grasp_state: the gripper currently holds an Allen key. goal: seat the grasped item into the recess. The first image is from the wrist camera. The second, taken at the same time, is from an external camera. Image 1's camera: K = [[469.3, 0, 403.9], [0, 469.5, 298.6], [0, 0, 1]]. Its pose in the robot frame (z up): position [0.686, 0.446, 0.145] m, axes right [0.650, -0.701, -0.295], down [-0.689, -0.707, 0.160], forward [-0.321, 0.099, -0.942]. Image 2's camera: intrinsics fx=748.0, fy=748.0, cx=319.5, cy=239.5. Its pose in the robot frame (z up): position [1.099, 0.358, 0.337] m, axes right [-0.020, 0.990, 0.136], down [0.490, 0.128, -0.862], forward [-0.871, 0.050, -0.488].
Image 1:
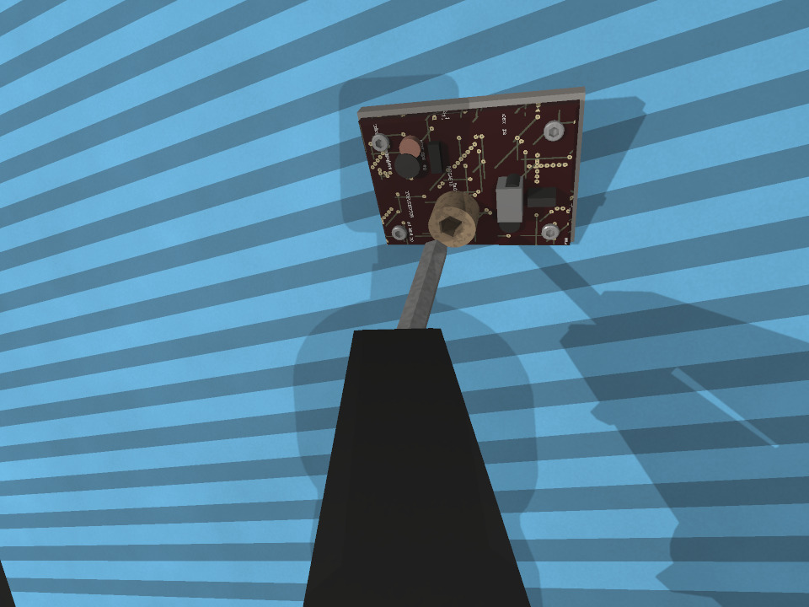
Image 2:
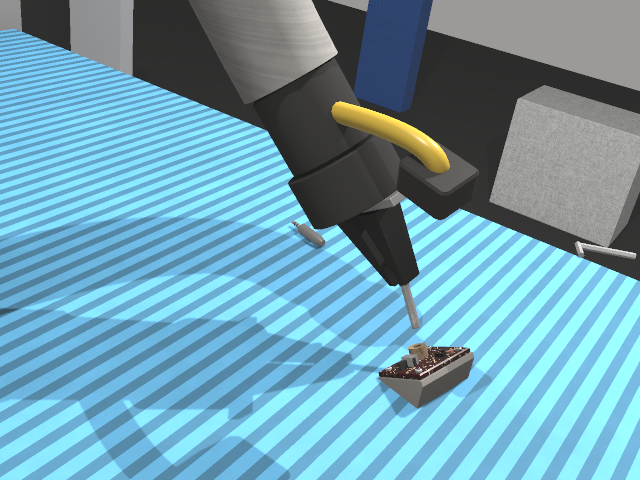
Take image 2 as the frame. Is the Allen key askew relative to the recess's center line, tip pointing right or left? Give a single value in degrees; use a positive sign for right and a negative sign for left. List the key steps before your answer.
Tip at (416, 327)
20 mm back along its center line: (409, 301)
If it were straight, that would be at (410, 301)
The difference has a component of 0.8 px left
At about 1.41 px/mm, that's 0.8 / 1.41 = 0.6 mm
Its tail end leans asin(0.6 / 20) = 2° that way, so its tip points right
Final answer: 2
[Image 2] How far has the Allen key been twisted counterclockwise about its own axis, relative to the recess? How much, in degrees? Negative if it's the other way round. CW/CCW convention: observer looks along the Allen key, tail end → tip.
-12
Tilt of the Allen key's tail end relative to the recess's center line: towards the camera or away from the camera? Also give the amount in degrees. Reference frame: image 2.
Away, 2°
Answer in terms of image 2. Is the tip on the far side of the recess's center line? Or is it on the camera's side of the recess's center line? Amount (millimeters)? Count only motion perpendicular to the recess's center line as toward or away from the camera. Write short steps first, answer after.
Image 2: tip at (416, 327), recess at (416, 345)
Image 1: tip at (436, 248), recess at (451, 227)
Let g be the gap along the axis, d the offset away from image 2's camera, and s the offset to the right in image 2
s ≈ 2.7 mm
In image 2 it looks 12.5 mm out along the axis: 0.97 g + 0.26 d = 12.5
In image 1 it looks 5.9 mm out along the axis: 0.57 g + 0.74 d - 0.35 s = 5.9
Solving: g = 13.1 mm, d = -0.9 mm
Final answer: Camera's side, 0.9 mm
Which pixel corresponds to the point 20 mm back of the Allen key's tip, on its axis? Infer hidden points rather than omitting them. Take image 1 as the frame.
(419, 304)
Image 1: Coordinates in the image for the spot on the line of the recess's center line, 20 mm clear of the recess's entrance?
(437, 273)
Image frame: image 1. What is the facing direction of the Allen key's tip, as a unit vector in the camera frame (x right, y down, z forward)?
[0.24, -0.69, 0.68]
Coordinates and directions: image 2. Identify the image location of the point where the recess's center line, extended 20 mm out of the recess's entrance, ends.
(410, 319)
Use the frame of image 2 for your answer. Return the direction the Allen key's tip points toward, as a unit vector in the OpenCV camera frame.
[0.27, 0.96, 0.06]
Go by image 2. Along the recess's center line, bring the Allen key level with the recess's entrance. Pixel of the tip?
(420, 345)
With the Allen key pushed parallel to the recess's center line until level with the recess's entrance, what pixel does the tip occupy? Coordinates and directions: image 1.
(445, 219)
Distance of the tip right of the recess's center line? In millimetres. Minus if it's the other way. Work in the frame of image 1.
-2.2
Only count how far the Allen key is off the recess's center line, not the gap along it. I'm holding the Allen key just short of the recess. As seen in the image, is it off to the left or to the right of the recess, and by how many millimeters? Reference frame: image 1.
To the left, 2.2 mm
